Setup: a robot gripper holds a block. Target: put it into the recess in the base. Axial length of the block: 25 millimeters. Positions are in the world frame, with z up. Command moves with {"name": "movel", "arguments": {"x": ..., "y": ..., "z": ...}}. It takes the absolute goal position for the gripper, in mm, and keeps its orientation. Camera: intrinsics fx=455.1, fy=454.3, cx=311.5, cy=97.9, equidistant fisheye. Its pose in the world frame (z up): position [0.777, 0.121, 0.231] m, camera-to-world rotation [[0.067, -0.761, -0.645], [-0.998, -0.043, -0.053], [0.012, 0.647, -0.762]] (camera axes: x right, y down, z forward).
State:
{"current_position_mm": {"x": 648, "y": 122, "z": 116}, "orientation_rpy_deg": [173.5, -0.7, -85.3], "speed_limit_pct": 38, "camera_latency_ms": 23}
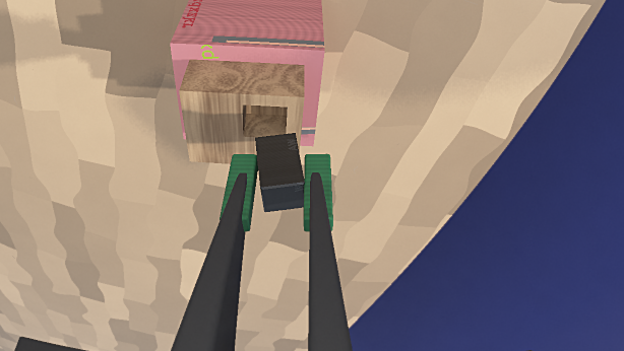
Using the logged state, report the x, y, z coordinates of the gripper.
{"x": 648, "y": 122, "z": 116}
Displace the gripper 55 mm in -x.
{"name": "movel", "arguments": {"x": 593, "y": 122, "z": 116}}
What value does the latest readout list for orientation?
[173.5, -0.7, -85.3]
